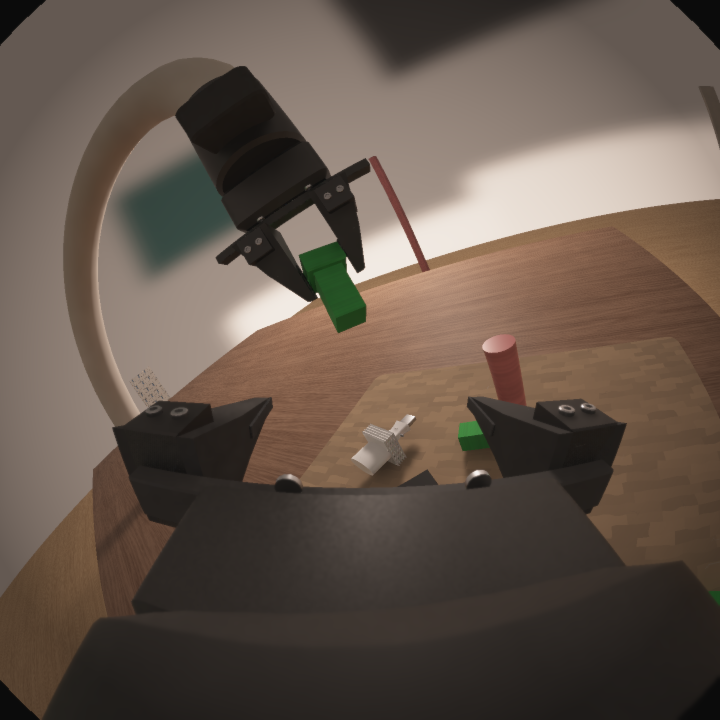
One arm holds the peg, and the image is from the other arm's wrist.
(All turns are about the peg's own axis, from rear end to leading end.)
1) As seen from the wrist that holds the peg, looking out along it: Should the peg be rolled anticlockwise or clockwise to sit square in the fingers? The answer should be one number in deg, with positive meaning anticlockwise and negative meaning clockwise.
-19
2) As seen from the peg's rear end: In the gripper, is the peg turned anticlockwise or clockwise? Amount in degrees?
19° anticlockwise
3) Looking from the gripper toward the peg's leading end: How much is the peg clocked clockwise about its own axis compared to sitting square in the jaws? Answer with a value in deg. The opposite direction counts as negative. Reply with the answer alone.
-19
